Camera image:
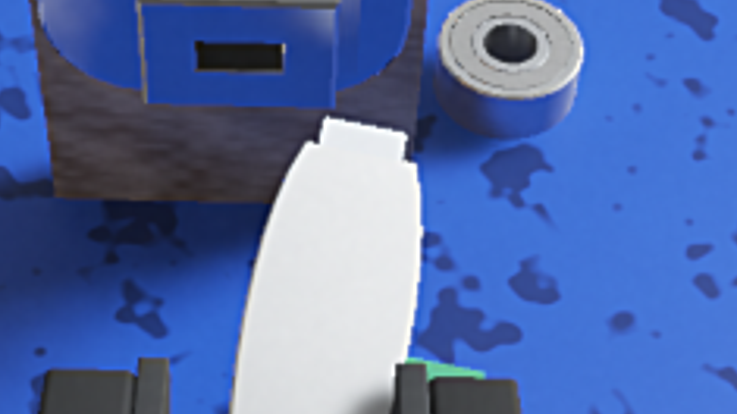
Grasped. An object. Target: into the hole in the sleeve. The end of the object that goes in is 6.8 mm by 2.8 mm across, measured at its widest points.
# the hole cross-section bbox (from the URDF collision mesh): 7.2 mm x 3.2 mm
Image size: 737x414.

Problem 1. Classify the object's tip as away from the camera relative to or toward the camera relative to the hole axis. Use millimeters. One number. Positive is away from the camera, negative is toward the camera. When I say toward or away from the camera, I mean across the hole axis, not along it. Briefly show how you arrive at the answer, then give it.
Leading end at [363, 136], hole at [238, 57]
Gap along the axis ≈ 7.2 mm
Pushed straight in, it lands at [363, 71]
Its miss has a component of 11.0 px away from the camera
Scale that way ≈ 8.47 px/mm
Offset = 11.0 / 8.47 = 1.3 mm
Answer: 1.3
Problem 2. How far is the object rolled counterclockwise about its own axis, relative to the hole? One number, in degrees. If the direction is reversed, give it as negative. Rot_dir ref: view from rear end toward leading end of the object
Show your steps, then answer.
Across its leading end, its midline runs from [323, 128] to [404, 144]
Matched to the hole, that would run from [322, 130] to [404, 142]
So it's rolled about 5° clockwise
Answer: -5
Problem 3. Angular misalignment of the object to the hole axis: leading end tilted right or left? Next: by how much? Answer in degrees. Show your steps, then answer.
Leading end at [363, 136]
20 mm back along its center line: [324, 335]
If it were straight, that would be at [365, 334]
The difference has a component of 40.6 px left
At about 13.08 px/mm, that's 40.6 / 13.08 = 3.1 mm
Its rear end leans asin(3.1 / 20) = 9° that way, so its leading end points right
Answer: right, 9 degrees
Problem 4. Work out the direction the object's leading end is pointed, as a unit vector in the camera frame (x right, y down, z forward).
[0.16, -0.85, 0.51]
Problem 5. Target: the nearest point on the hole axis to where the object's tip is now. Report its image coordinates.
[236, 122]
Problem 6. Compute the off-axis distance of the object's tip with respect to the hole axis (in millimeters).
10.5 mm
